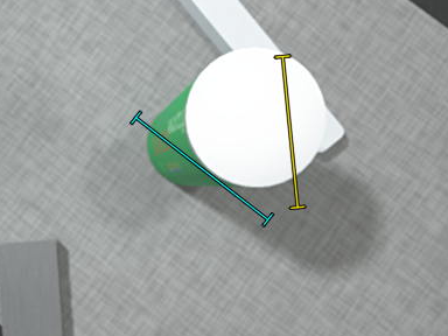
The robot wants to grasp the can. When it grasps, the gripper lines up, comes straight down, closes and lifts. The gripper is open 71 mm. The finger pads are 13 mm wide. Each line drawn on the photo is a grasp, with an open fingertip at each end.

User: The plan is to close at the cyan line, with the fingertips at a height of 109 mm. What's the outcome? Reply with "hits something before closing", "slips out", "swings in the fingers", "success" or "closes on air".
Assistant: slips out
